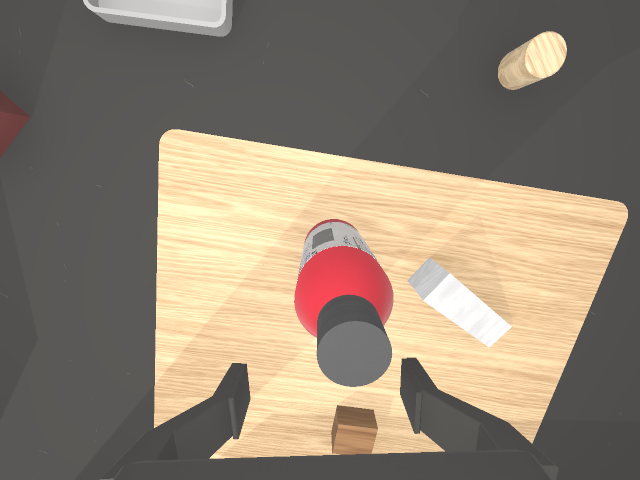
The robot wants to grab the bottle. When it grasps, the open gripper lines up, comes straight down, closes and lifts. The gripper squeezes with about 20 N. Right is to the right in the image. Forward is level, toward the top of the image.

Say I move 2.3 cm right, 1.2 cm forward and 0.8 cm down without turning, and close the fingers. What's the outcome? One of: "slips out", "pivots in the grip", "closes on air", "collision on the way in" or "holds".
holds
